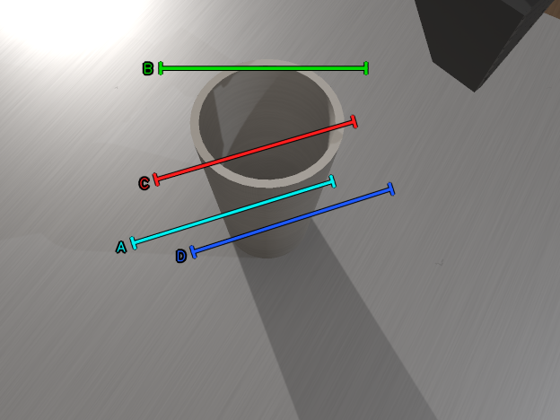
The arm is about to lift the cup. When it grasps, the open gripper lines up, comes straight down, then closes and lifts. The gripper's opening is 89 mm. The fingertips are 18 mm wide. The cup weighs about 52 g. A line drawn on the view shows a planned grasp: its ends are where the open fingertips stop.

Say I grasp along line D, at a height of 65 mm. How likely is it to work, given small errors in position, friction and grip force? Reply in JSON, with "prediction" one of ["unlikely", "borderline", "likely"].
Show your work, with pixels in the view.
Open fingertips: (193, 251) and (391, 188)
Way in: clear.
The fingers overlap it by 32 mm from their tips.
They meet a corner or a slope.
That's too steep for friction to hold.
Answer: {"prediction": "unlikely"}
